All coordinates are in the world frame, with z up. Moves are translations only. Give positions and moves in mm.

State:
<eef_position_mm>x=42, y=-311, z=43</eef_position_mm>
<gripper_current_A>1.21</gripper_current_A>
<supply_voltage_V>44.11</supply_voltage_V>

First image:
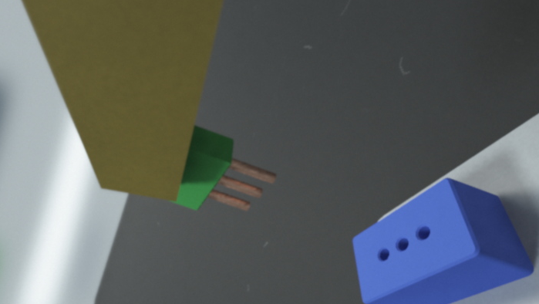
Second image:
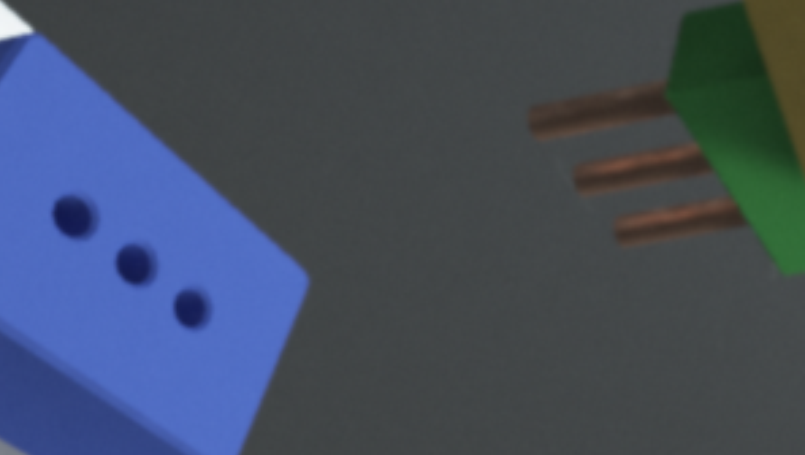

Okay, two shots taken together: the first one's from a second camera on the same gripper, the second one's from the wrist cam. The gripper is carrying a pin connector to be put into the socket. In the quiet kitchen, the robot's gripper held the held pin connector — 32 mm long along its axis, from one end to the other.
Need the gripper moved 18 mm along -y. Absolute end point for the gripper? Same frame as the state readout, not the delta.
x=42, y=-329, z=43
